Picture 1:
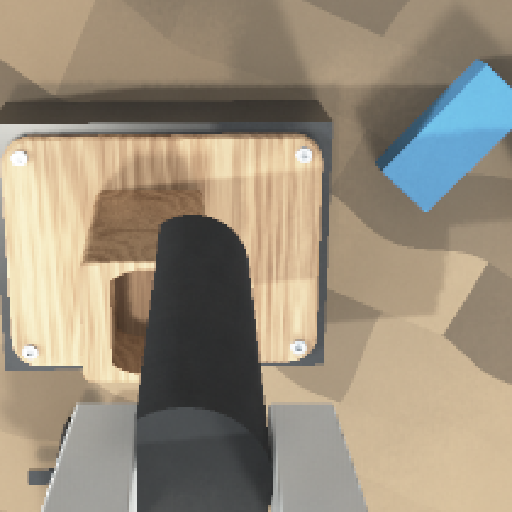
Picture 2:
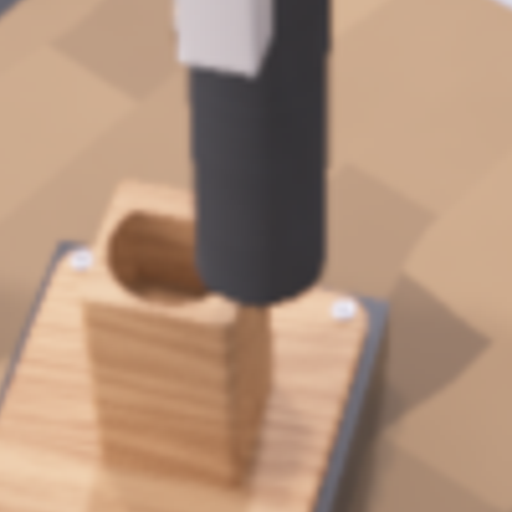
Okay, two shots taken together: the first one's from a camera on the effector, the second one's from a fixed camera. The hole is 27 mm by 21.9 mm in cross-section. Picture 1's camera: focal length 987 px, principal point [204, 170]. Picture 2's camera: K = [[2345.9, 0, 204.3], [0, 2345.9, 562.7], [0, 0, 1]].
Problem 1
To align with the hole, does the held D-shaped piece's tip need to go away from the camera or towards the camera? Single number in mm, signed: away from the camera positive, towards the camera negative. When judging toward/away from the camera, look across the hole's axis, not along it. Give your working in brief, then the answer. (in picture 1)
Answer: Picture 1: leading end at [192, 267], hole at [146, 322]
Picture 2: leading end at [261, 258], hole at [175, 251]
Let g be the gap along the axis, d the offset away from picture 1's camera, and s the offset to the right in picture 1
s ≈ 10.4 mm
In picture 1 it looks -11.9 mm out along the axis: 0.43 g + 0.9 d - 0.05 s = -11.9
In picture 2 it looks -2.5 mm out along the axis: 0.65 g + 0.25 d - 0.72 s = -2.5
Solving: g = 15.4 mm, d = -20.0 mm
=> 20.0
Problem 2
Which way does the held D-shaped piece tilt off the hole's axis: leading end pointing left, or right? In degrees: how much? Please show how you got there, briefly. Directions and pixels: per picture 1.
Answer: Leading end at [192, 267]
50 mm back along its center line: [189, 382]
If it were straight, that would be at [201, 382]
The difference has a component of 12.1 px left
At about 6.08 px/mm, that's 12.1 / 6.08 = 2.0 mm
Its back end leans asin(2.0 / 50) = 2° that way, so its leading end points right
=> right, 2 deg
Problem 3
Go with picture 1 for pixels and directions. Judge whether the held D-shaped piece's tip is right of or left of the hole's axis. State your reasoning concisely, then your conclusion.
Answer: Leading end at [192, 267], hole at [146, 322]
Gap along the axis ≈ 15.4 mm
Pushed straight in, it lands at [190, 241]
Its miss has a component of 45.2 px right
Scale that way ≈ 4.34 px/mm
Offset = 45.2 / 4.34 = 10.4 mm
=> right
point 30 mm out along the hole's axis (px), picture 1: [144, 386]
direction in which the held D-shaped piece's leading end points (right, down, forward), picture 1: [0.00, -0.28, 0.96]
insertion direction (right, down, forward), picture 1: [-0.04, -0.28, 0.96]
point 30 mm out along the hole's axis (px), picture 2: [167, 142]
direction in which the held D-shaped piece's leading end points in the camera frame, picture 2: [0.03, 0.57, 0.82]
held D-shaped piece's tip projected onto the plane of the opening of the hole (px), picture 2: [262, 312]
